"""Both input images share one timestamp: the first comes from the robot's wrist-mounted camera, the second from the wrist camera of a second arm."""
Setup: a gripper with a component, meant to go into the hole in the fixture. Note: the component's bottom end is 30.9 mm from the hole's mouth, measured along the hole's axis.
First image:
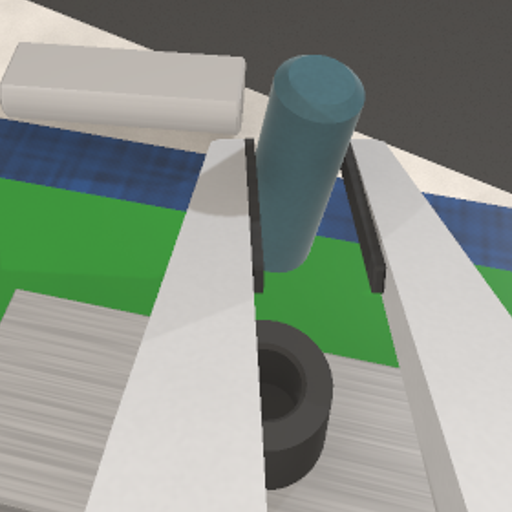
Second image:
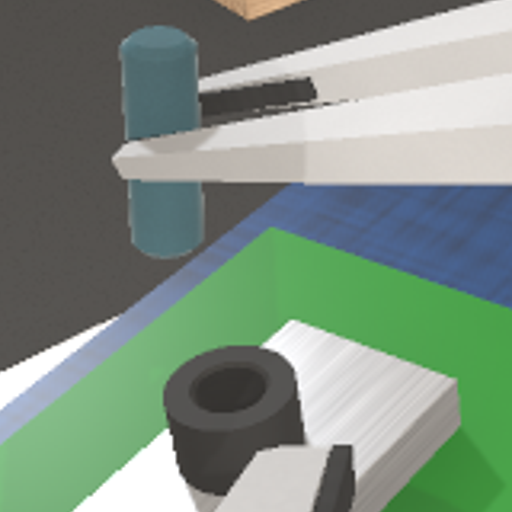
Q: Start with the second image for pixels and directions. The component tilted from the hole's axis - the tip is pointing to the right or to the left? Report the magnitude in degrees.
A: left, 7 degrees

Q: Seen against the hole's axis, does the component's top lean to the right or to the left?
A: right

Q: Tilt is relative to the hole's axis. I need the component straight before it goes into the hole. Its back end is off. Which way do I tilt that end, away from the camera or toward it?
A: Toward the camera.

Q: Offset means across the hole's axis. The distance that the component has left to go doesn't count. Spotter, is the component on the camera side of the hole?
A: No

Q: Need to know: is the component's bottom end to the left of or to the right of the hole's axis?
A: left

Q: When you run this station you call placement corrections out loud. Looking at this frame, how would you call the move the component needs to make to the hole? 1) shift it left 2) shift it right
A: 2
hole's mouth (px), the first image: [265, 381]
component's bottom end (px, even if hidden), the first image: [271, 244]
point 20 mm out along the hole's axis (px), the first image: [269, 321]
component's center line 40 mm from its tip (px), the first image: [321, 81]
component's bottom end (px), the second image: [168, 245]
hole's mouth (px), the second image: [229, 386]
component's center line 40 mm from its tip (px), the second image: [158, 39]
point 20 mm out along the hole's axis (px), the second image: [214, 301]
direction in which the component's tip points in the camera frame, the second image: [-0.08, 0.88, 0.47]
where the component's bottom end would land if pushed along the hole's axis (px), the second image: [194, 378]
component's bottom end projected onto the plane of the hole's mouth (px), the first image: [265, 342]

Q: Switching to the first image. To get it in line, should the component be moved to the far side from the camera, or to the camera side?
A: To the camera side, 7.5 mm.

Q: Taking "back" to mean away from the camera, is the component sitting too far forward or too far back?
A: too far back

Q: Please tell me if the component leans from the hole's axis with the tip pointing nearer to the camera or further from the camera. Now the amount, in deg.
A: further, 3 degrees
